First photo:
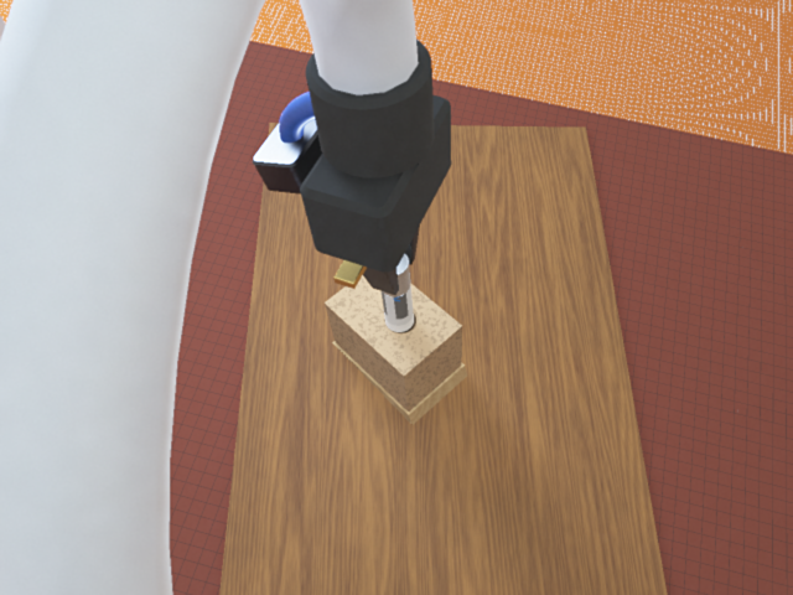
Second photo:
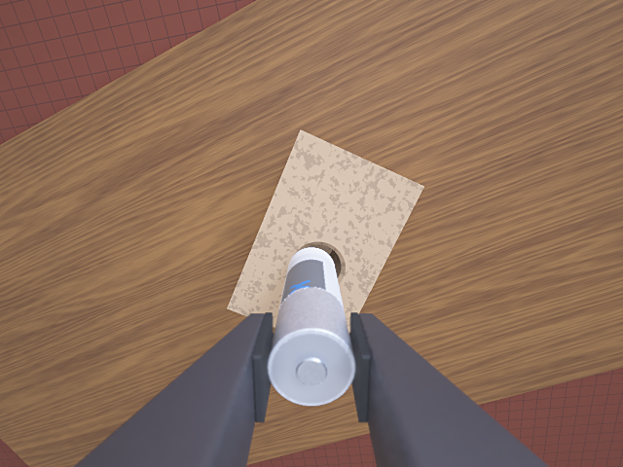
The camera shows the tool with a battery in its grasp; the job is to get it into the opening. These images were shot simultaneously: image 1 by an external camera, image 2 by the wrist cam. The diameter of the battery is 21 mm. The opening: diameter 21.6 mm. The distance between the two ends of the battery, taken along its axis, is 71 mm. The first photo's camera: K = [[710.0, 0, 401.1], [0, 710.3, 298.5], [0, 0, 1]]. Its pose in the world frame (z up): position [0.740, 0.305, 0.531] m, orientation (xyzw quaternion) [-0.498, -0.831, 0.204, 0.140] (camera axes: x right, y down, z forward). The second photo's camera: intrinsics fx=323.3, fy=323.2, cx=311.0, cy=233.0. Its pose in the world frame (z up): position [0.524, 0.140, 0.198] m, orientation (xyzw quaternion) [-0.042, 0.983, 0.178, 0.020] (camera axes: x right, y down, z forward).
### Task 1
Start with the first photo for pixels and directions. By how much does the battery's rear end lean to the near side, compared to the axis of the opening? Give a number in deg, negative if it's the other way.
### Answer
0.0
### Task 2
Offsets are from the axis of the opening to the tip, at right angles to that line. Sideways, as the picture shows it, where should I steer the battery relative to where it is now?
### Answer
Further right
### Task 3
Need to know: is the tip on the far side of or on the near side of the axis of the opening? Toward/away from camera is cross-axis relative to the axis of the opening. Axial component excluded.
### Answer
Near side
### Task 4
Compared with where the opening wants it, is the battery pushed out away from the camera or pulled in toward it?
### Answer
Pulled in
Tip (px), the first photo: (399, 320)
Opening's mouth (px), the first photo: (401, 319)
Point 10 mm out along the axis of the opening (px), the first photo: (401, 311)
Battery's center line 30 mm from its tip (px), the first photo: (396, 297)
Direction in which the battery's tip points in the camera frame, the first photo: [0.06, 0.56, 0.82]
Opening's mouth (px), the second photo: (317, 268)
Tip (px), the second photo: (311, 269)
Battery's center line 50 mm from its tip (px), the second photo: (311, 326)
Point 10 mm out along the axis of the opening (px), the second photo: (318, 276)
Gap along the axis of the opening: 2.7 mm
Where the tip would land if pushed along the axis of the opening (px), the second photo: (311, 267)
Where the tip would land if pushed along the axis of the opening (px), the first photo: (399, 322)
